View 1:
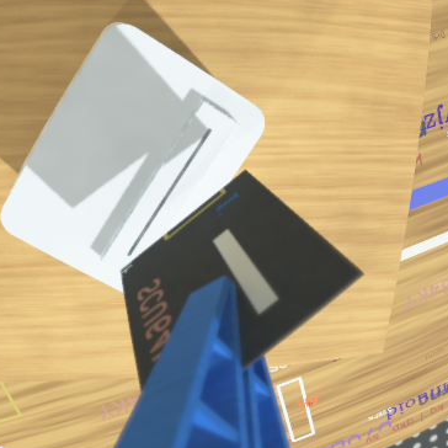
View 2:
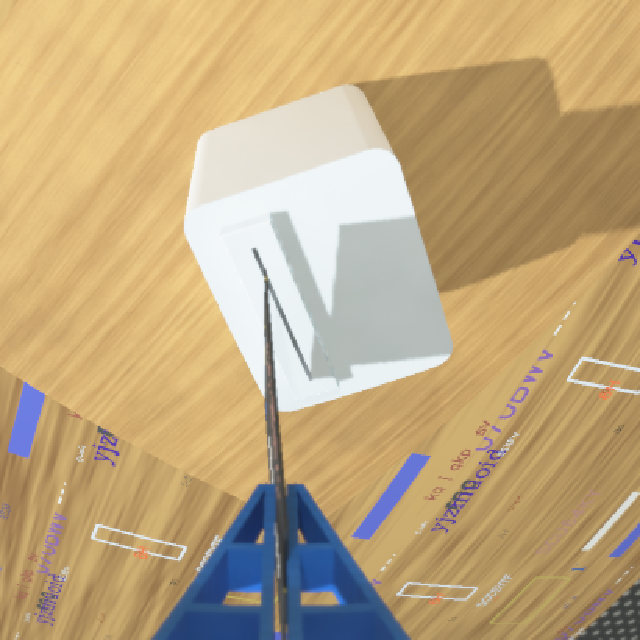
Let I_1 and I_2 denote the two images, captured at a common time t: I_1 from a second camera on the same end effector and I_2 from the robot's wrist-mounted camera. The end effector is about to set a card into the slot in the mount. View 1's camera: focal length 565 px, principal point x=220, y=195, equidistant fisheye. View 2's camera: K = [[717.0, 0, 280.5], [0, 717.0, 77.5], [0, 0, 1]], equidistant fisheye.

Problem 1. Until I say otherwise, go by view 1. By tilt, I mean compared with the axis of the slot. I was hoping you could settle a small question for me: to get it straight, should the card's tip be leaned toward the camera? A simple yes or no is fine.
Yes
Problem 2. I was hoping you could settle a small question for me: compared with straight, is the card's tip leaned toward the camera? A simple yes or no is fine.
No
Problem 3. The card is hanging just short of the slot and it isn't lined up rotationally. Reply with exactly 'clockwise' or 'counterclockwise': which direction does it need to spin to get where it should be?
counterclockwise
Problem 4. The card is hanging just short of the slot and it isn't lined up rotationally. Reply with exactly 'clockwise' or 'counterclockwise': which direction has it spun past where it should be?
clockwise
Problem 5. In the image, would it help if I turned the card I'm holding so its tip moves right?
Yes
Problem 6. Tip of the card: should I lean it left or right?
Right.
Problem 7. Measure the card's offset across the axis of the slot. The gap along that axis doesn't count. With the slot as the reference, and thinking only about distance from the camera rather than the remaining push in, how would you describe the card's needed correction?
Closer to the camera
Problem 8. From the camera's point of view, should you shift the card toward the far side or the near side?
The near side
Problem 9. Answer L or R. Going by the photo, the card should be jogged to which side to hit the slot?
L
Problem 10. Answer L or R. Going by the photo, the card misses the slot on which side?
R
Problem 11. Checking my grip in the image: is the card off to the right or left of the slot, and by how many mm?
Right, 1.2 mm
